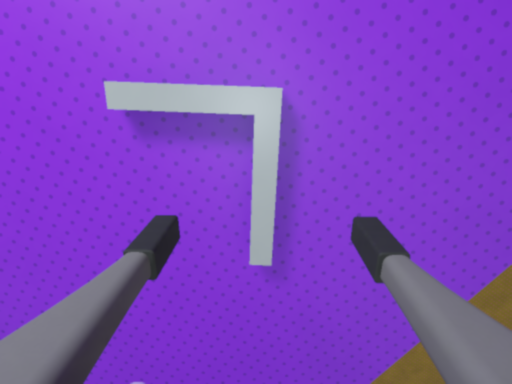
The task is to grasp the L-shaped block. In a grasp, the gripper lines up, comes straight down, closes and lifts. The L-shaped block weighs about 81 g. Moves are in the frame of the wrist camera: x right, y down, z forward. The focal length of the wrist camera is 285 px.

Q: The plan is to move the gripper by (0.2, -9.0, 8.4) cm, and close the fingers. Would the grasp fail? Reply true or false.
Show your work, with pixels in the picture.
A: Open fingertips: (214, 85) and (313, 84)
Their height above the table: 1.0 cm
Way in: a finger hits the L-shaped block at (198, 92).
Answer: true
